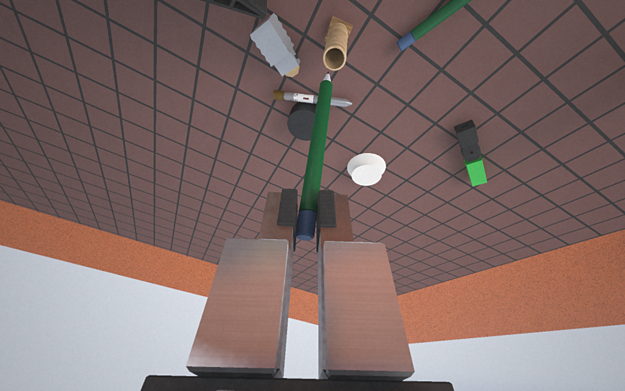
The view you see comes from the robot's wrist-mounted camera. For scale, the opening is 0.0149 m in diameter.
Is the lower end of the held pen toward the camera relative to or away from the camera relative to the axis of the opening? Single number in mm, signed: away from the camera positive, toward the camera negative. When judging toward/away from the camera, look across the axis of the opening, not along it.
9.1
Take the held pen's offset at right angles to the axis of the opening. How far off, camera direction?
9.1 mm too far from the camera.
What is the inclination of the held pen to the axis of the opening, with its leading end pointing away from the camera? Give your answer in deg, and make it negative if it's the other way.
-9
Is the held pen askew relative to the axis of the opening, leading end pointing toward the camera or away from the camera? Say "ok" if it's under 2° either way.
Toward
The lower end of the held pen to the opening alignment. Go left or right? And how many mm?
3.2 mm right
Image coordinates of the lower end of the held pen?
(328, 72)
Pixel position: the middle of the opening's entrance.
(334, 58)
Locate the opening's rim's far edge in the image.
(332, 68)
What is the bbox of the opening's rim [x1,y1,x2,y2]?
[324, 48, 344, 69]
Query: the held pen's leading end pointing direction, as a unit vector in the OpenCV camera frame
[0.12, -0.86, 0.50]
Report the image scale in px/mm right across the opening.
1.3
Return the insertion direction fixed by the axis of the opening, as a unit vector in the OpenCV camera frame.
[0.12, -0.77, 0.63]
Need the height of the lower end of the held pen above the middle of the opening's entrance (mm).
2.9
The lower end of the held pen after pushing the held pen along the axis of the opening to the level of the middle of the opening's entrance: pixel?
(328, 70)
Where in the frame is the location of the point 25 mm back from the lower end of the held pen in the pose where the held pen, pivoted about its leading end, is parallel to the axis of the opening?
(325, 87)
